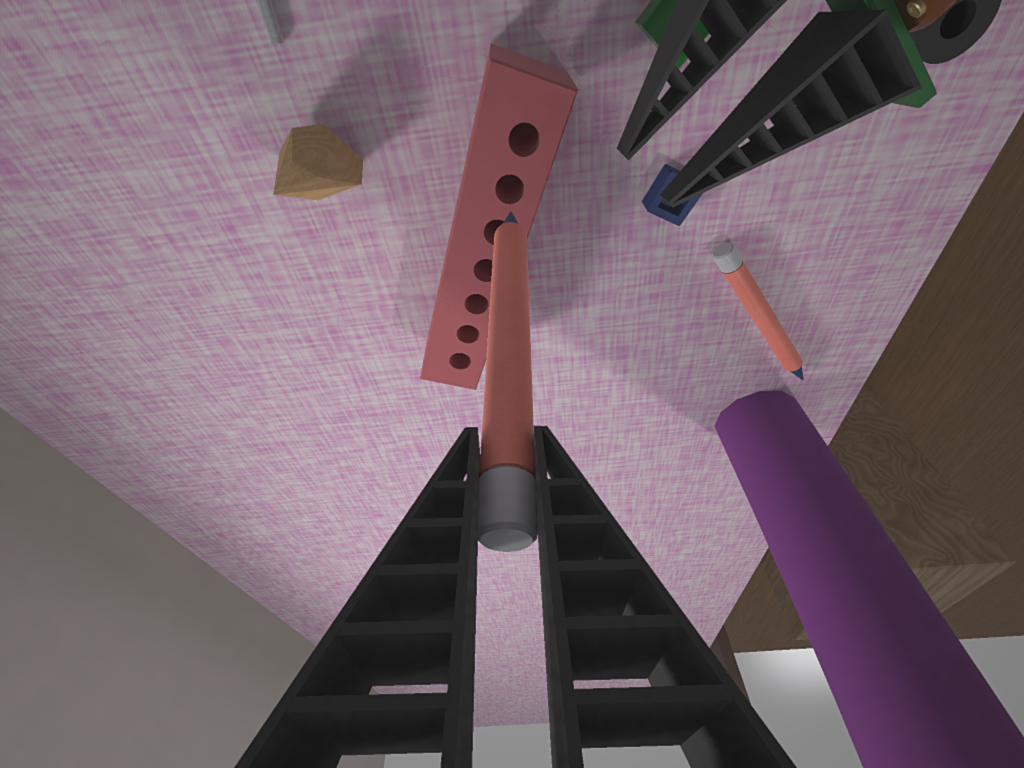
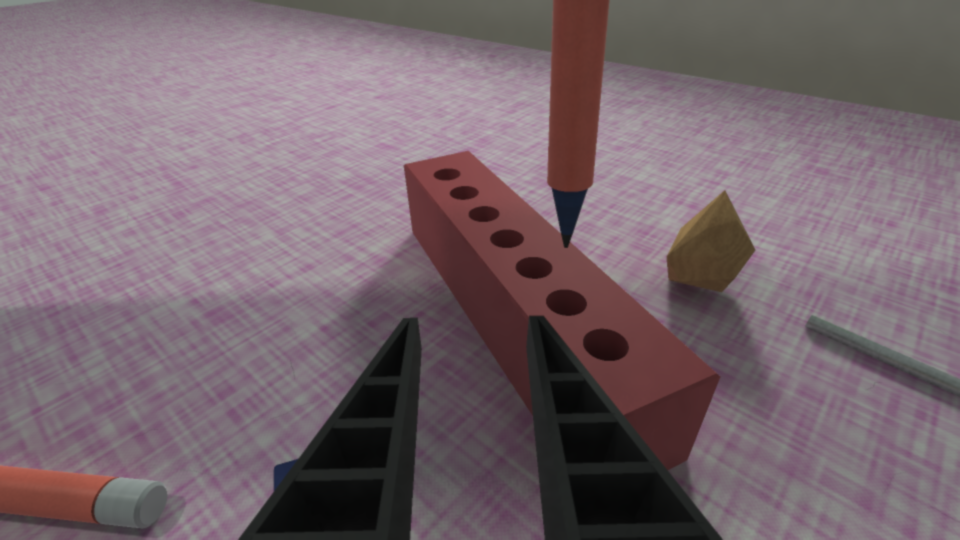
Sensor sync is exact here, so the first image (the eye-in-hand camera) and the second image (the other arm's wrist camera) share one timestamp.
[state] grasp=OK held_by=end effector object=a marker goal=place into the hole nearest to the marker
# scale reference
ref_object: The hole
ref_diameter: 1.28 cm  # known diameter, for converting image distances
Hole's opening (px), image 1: (509, 189)
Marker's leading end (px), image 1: (510, 212)
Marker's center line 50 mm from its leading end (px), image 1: (509, 282)
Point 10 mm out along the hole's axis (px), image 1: (510, 198)
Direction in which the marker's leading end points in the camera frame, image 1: [0.00, -0.73, 0.69]
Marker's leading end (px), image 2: (566, 247)
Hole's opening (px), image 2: (566, 302)
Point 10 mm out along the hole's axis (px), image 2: (568, 276)
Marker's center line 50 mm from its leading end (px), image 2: (577, 64)
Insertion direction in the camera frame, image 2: [0.03, 0.80, 0.60]
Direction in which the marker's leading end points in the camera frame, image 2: [0.04, 0.83, 0.55]
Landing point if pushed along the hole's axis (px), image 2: (561, 299)
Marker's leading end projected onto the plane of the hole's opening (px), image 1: (509, 194)
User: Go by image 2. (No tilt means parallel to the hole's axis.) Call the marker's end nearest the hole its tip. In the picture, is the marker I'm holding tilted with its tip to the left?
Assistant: No
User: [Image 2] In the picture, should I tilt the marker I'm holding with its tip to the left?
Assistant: Yes
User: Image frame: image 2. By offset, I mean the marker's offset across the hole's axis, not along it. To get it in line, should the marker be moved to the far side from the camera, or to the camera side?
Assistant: To the camera side, 1.2 mm.
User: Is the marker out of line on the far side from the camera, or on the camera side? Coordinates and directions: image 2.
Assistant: On the far side from the camera, 1.2 mm.
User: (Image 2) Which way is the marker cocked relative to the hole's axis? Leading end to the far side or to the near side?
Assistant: Near side
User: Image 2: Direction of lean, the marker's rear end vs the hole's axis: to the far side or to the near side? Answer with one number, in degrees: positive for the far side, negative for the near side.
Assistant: 3
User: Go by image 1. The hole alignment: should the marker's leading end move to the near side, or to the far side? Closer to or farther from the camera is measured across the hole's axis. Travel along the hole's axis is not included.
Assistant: Near side
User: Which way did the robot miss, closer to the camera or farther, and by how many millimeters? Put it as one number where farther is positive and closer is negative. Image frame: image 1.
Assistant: +2.0 mm
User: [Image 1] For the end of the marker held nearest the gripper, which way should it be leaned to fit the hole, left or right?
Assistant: right
